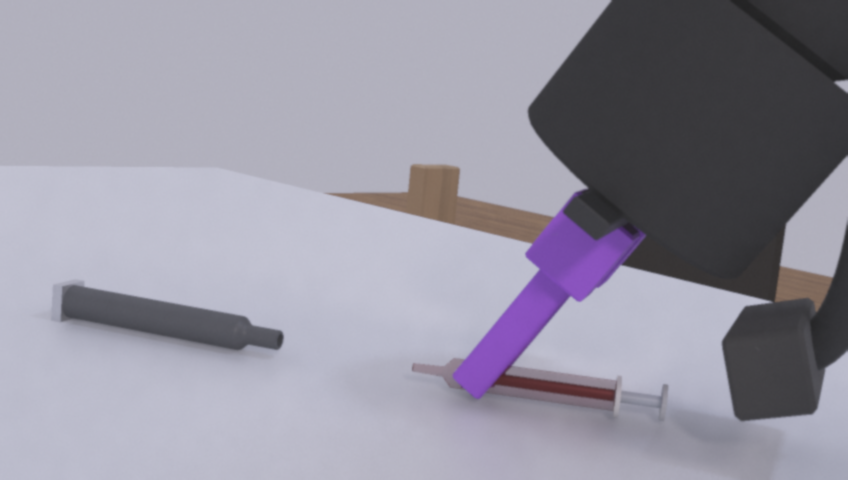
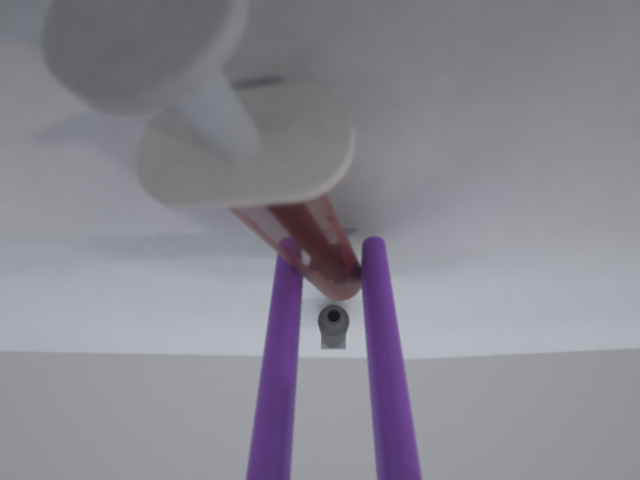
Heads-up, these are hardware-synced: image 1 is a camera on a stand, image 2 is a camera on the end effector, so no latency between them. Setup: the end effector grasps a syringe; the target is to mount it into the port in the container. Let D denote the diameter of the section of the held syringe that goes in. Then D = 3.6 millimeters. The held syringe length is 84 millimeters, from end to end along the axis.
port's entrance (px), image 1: [279, 340]
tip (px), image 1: [412, 367]
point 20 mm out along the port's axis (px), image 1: [331, 350]
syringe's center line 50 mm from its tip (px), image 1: [560, 388]
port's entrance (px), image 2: [333, 315]
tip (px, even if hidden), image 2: [349, 289]
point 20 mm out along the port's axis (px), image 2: [333, 307]
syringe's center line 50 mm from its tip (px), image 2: [295, 217]
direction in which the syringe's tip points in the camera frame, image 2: [0.20, 0.30, 0.93]
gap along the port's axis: 51.8 mm
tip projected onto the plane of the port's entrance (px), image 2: [343, 316]
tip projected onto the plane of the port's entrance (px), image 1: [275, 341]
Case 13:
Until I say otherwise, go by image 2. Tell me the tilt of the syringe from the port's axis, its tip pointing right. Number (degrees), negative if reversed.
10
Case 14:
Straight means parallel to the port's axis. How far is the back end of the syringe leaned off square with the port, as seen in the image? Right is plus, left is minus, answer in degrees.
-10°
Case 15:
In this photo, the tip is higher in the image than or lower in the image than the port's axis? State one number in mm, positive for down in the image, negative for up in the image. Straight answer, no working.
0.5
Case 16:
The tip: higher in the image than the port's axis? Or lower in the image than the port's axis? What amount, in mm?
lower, 0.5 mm
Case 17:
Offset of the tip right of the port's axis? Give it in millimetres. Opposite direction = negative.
3.6
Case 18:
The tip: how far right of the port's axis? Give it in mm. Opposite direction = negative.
3.6
